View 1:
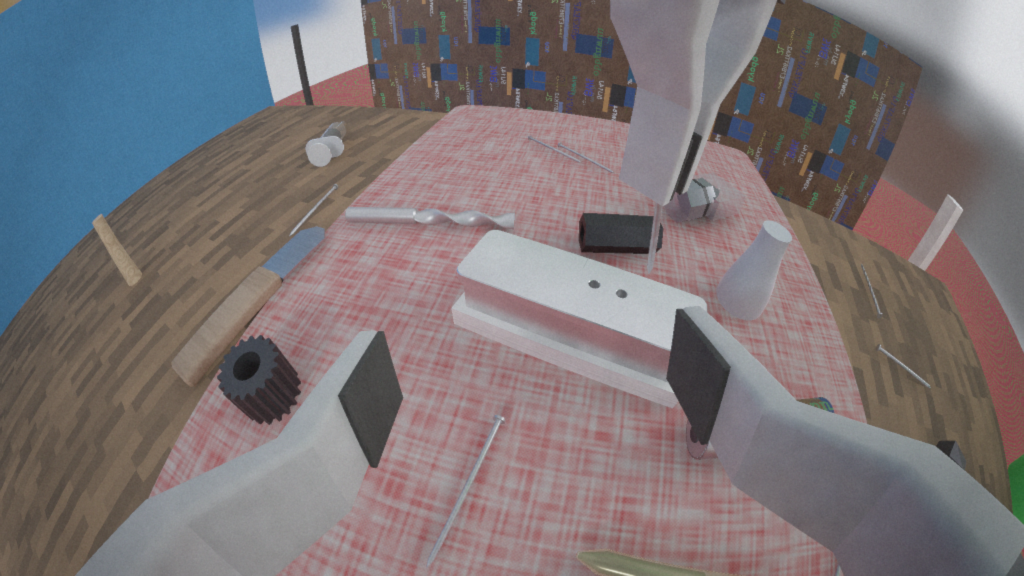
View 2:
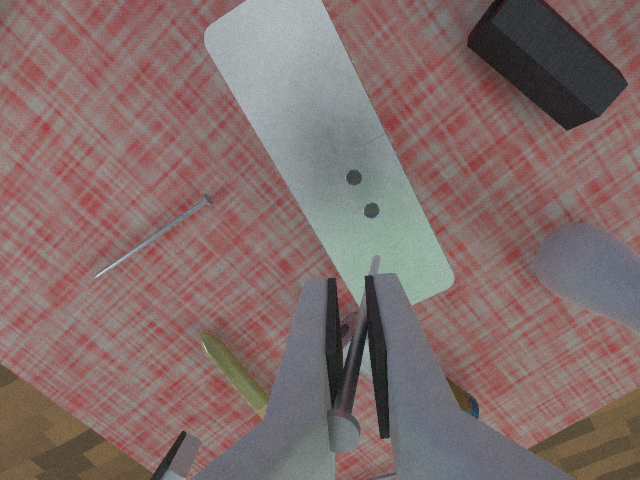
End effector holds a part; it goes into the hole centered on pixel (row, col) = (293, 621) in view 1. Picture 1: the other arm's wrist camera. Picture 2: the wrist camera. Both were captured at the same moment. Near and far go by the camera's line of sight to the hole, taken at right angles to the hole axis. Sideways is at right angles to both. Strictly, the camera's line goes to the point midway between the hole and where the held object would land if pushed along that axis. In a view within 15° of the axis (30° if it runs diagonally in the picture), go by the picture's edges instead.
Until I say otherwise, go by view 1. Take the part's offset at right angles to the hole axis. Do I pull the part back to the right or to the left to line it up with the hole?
left

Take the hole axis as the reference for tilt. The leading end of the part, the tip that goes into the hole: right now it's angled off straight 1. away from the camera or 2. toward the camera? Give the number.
1

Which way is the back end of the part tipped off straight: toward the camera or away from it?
The back end is tipped toward the camera.

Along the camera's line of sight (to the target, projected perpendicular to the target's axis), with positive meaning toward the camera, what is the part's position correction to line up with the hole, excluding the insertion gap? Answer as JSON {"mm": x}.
{"mm": -3.3}

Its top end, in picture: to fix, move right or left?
right

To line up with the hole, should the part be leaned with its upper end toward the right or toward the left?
Its upper end should be leaned toward the right.

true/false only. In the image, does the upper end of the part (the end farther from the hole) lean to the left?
true
